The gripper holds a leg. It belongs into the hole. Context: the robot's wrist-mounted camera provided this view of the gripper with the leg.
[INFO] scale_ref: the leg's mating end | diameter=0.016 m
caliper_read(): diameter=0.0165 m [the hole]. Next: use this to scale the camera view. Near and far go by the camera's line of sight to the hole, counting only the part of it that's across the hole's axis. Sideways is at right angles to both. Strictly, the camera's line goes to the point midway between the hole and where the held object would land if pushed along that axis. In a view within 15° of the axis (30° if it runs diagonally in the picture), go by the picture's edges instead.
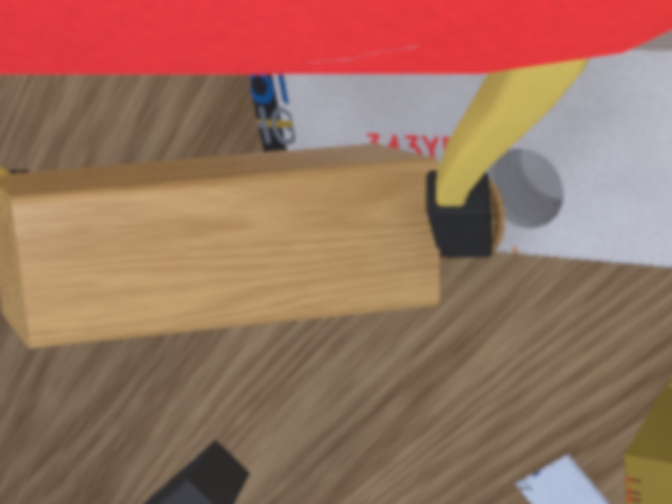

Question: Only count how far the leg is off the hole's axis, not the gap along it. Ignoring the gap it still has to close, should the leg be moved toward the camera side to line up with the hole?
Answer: Yes
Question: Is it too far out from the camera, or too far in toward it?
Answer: Too far out from the camera, 3 mm.
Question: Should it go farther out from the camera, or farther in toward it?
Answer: Farther in toward the camera, 3 mm.
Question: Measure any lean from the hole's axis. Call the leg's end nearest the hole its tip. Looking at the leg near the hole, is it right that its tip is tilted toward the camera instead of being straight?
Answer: Yes
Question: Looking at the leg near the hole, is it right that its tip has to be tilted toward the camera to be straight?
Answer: No
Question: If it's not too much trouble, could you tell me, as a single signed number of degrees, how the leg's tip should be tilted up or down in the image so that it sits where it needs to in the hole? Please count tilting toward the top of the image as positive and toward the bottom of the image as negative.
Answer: +29°
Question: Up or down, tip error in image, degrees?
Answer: Down 29°
